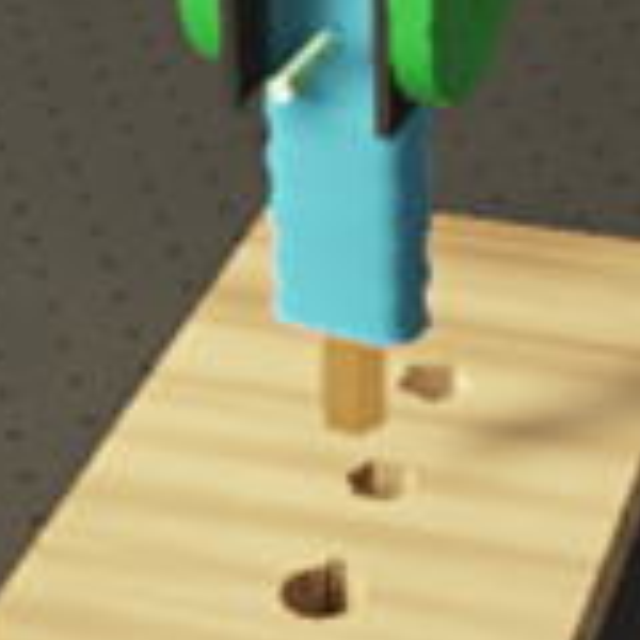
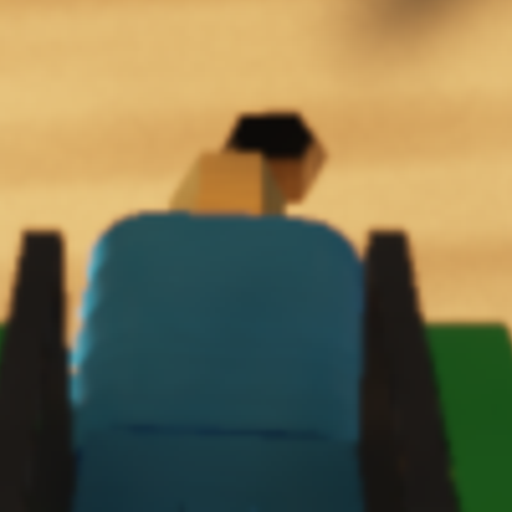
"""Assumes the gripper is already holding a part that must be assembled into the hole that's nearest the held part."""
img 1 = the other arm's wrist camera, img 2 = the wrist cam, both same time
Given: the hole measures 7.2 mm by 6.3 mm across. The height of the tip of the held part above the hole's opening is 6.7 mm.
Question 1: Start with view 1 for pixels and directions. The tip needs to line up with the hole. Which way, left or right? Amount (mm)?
Right, 2.3 mm

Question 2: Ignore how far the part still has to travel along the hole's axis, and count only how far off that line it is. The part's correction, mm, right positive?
2.3 mm

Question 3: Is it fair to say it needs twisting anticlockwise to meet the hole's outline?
Yes

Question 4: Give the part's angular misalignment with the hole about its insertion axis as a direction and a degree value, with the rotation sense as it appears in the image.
clockwise 7.0 deg

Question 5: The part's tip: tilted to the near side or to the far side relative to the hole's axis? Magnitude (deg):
Far side, 1.0°
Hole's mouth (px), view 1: [380, 480]
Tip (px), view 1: [354, 417]
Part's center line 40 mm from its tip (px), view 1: [348, 37]
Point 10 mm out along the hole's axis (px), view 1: [378, 393]
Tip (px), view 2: [228, 197]
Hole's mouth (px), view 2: [272, 158]
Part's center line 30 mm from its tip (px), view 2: [221, 439]
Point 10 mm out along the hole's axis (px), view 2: [270, 219]
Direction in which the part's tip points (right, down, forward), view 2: [-0.02, -0.49, 0.87]
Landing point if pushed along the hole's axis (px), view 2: [232, 157]
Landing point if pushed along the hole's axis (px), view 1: [356, 474]

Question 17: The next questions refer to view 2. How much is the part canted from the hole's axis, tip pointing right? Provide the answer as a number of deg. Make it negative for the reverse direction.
-1.1

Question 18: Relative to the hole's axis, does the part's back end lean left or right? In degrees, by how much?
Right, 1.1°

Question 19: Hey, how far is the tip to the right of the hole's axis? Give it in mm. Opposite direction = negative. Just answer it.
-2.5

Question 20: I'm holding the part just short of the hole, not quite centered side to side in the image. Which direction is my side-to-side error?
Leftward.
